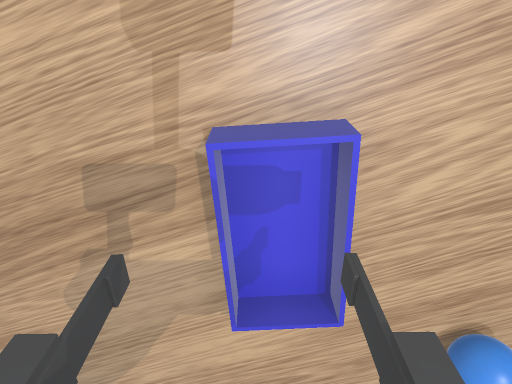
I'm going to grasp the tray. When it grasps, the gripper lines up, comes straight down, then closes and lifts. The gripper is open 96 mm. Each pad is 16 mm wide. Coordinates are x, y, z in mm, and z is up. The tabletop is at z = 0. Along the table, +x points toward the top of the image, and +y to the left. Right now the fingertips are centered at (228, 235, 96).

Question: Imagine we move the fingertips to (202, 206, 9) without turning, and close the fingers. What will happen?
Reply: It's held firmly, and lifts cleanly.
